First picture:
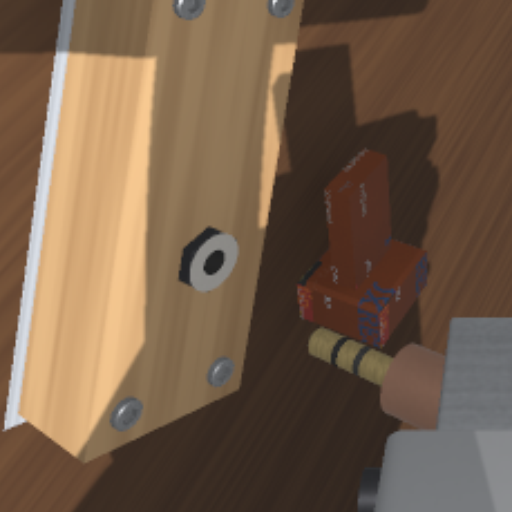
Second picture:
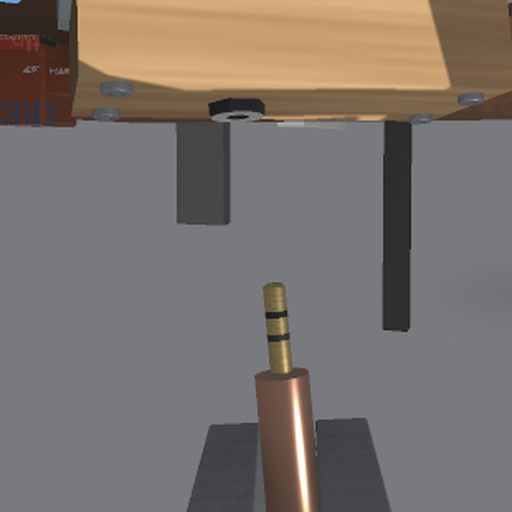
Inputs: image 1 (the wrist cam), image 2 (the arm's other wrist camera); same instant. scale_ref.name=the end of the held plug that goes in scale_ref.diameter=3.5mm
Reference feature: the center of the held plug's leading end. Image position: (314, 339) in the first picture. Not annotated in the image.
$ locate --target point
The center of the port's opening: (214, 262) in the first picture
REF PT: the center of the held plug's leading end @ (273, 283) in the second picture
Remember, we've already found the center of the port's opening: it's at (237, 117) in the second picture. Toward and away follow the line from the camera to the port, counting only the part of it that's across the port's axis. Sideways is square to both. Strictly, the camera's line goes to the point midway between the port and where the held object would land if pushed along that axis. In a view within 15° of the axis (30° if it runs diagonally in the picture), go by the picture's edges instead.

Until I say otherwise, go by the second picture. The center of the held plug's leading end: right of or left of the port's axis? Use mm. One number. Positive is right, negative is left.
+4.5
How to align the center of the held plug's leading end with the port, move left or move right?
Left
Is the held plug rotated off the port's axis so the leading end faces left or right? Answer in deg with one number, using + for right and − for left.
-2.0
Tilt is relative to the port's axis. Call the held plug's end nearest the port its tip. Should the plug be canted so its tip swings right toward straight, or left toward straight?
Right
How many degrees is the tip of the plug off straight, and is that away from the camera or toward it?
2.8°, toward the camera
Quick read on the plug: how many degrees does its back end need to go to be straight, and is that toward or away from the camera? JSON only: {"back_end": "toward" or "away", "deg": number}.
{"back_end": "toward", "deg": 2.8}
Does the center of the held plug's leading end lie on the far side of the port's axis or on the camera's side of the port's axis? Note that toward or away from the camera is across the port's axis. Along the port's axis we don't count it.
Camera's side
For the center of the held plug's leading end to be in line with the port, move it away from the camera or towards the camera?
Away
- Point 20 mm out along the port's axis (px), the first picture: (310, 312)
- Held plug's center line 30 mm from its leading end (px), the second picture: (291, 479)
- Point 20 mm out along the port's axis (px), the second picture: (243, 233)
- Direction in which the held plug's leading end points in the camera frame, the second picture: [-0.09, -0.99, 0.06]
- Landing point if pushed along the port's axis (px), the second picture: (264, 106)
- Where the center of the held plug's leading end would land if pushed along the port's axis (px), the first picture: (171, 262)
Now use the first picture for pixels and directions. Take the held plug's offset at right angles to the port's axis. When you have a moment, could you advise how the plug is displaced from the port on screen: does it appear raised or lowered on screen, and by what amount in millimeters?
Lowered, 2.8 mm
